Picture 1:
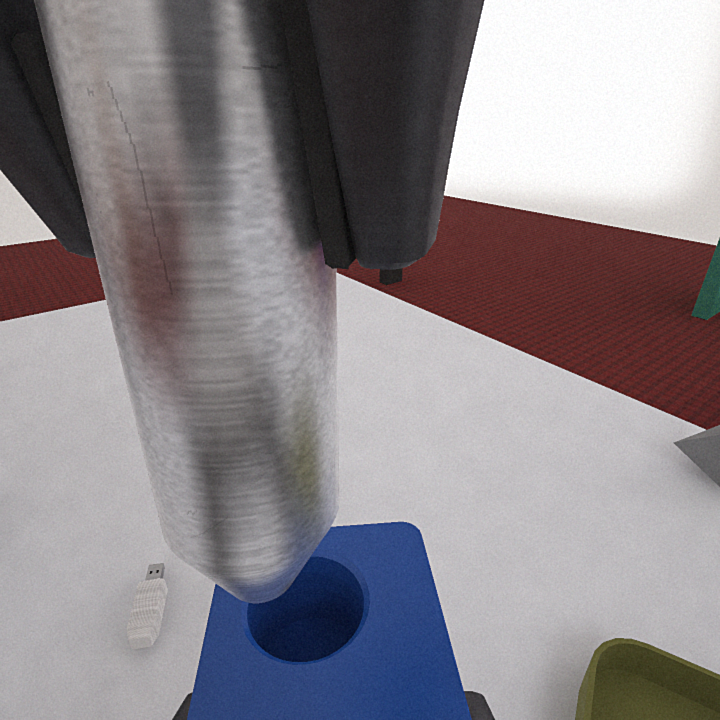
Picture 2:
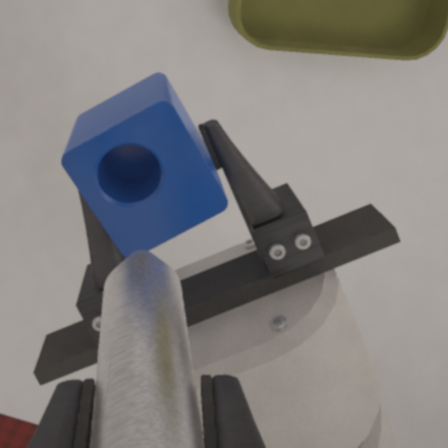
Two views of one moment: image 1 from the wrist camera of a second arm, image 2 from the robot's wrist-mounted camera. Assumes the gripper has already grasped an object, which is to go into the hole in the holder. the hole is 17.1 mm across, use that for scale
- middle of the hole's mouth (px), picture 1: (305, 599)
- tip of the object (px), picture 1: (261, 573)
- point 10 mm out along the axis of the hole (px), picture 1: (301, 550)
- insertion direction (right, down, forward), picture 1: [0.01, 0.90, 0.44]
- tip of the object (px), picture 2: (141, 263)
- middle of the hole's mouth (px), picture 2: (129, 175)
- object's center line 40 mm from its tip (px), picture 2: (146, 425)
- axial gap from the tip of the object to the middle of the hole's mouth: 20.6 mm
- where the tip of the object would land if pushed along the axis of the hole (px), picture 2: (141, 216)
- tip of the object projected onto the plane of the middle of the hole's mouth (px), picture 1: (278, 689)
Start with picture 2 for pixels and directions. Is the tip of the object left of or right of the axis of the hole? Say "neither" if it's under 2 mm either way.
right
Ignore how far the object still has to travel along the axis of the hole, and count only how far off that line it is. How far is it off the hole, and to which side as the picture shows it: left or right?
3.3 mm to the right
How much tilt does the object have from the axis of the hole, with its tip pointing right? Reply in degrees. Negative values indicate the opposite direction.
-1
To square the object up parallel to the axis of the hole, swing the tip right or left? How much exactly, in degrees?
right, 1 degree
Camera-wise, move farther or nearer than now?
Nearer
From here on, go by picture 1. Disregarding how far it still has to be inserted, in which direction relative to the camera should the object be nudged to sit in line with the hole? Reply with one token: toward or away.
away
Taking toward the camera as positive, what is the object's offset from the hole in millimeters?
11.6 mm
